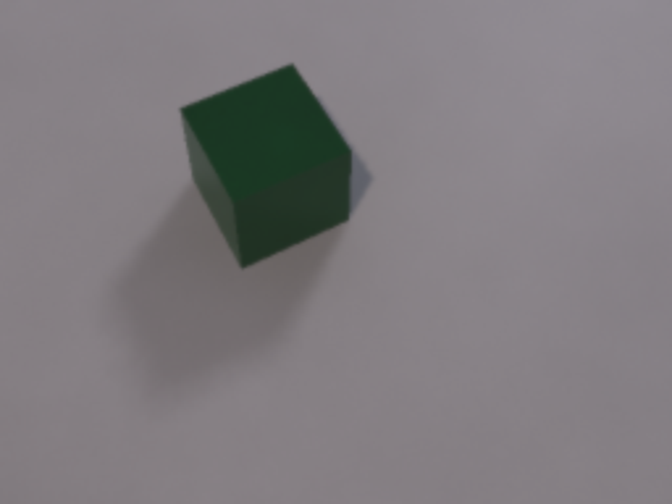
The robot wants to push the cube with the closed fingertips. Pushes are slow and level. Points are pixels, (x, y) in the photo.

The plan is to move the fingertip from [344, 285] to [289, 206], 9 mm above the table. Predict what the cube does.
It slides along with almost no turn.
